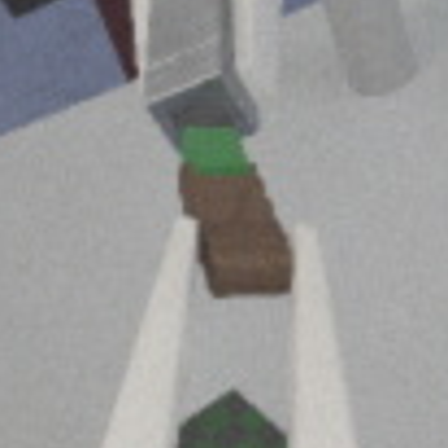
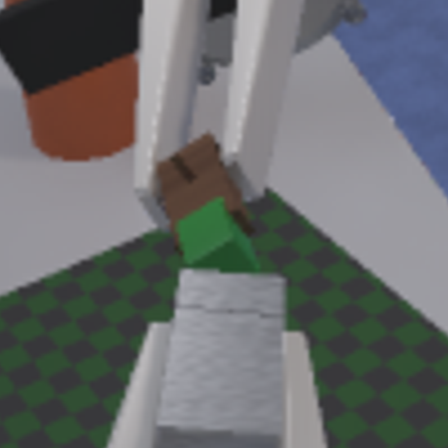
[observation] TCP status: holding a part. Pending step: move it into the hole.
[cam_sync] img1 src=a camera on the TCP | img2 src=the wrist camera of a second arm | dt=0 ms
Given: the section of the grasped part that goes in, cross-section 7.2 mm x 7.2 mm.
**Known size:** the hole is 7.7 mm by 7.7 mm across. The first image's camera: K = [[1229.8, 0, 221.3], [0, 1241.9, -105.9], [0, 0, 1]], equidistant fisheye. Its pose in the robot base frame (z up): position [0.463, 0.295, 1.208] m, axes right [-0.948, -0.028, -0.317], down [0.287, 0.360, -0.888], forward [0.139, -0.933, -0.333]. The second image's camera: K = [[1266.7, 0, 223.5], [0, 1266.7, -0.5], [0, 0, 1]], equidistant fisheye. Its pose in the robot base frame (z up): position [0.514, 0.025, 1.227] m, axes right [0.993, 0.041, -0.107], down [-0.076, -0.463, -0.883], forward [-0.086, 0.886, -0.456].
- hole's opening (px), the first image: (201, 119)
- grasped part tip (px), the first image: (206, 148)
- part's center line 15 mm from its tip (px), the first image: (228, 210)
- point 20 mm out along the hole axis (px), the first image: (201, 212)
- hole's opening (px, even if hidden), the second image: (230, 313)
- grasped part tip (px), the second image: (224, 269)
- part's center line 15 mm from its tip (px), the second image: (206, 209)
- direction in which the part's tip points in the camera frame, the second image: [0.17, 0.37, -0.91]
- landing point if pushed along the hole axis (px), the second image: (220, 306)
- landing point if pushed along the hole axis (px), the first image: (206, 111)
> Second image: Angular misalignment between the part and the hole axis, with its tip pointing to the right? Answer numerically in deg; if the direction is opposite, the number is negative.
13
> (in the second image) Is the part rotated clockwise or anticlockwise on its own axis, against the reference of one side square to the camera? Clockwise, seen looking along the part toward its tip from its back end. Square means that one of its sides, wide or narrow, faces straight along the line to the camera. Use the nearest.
clockwise
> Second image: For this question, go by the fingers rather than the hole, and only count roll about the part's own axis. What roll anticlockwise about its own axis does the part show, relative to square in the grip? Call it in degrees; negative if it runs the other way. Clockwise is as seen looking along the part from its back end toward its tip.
-5
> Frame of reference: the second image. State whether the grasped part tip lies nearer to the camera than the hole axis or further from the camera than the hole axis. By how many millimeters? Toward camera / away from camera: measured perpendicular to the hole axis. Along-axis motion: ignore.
nearer, 1.0 mm
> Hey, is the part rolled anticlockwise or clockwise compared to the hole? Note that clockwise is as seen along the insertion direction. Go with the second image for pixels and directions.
clockwise
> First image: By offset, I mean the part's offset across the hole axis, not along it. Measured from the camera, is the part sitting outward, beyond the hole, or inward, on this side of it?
Inward
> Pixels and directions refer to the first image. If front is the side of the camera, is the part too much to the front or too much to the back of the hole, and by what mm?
Too much to the front, 1.5 mm.
